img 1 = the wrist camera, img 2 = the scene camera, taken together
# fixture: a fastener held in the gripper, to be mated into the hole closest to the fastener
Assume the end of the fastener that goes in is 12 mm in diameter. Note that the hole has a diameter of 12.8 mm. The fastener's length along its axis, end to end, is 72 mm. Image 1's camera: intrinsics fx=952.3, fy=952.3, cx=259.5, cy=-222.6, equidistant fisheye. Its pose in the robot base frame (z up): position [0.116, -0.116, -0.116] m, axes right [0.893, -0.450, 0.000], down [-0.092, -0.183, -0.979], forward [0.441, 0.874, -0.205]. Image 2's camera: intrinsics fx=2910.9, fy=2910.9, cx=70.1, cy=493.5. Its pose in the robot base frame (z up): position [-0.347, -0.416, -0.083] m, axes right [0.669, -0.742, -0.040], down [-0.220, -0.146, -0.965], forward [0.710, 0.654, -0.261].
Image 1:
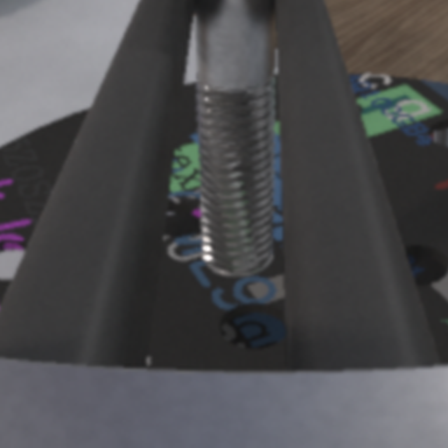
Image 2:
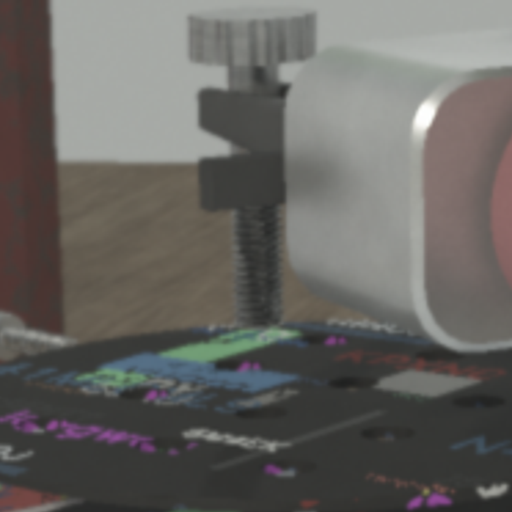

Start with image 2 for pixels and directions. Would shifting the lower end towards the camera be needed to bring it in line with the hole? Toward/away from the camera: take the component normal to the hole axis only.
no

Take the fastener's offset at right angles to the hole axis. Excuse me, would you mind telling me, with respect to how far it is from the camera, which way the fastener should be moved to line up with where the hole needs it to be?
Farther from the camera

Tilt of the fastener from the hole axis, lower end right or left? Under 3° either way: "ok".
ok
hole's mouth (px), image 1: (254, 325)
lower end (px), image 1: (238, 256)
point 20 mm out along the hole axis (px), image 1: (253, 245)
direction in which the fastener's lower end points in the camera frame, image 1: [0.00, 0.98, 0.20]
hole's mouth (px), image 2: (261, 412)
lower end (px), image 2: (259, 325)
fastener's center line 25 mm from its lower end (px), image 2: (256, 218)
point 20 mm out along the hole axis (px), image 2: (259, 329)
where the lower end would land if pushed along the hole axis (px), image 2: (261, 418)
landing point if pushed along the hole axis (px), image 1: (239, 345)
